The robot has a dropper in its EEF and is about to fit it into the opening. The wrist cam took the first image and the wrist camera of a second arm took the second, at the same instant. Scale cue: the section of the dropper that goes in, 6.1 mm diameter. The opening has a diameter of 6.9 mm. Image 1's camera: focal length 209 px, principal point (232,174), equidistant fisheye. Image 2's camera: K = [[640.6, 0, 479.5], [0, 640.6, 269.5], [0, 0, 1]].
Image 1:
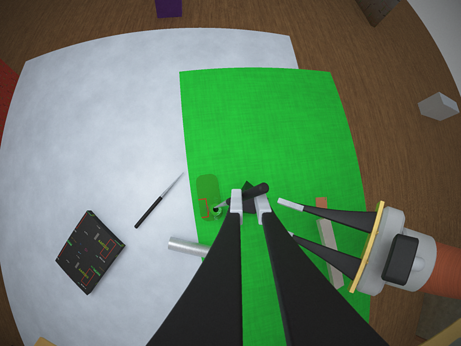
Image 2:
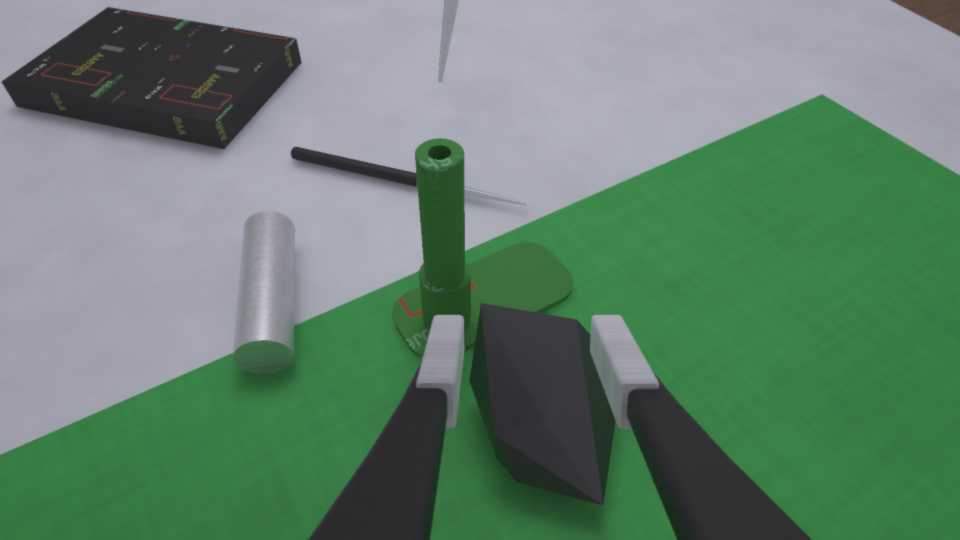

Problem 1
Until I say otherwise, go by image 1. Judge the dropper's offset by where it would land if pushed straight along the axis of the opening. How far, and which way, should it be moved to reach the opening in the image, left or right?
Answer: 2.9 mm right

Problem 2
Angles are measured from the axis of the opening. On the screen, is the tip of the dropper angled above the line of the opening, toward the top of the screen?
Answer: No

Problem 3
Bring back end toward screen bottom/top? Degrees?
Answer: Toward screen bottom, 5°

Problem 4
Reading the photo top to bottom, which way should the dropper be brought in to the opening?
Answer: Toward the bottom

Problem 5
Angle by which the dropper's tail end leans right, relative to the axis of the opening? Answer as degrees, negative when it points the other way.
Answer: 10

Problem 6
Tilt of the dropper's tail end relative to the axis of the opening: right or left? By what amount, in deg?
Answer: 10° right

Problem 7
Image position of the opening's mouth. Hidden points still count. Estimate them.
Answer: (215,209)

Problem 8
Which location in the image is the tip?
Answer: (214,207)

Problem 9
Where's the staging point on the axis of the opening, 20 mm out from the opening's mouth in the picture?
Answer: (217,209)

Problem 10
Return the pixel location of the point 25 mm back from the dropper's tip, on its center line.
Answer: (220,205)

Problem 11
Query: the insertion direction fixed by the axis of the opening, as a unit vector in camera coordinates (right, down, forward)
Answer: [-0.15, 0.16, 0.98]

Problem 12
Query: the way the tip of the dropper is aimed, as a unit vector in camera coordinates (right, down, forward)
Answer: [-0.32, 0.24, 0.92]

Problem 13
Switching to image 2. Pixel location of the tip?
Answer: (440,80)

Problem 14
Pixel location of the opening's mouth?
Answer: (439,152)

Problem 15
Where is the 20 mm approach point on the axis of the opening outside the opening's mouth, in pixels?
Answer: (436,93)

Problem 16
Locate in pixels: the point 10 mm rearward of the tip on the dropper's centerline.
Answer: (444,50)

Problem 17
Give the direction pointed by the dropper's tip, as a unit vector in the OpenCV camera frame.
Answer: [-0.16, 0.56, 0.81]

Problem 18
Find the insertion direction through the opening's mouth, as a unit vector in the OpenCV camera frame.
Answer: [-0.01, 0.66, 0.75]

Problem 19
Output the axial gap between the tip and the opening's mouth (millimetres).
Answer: 21.6

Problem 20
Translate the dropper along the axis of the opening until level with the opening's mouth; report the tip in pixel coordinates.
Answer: (442,145)

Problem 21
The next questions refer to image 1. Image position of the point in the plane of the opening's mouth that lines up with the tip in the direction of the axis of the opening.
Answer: (213,207)
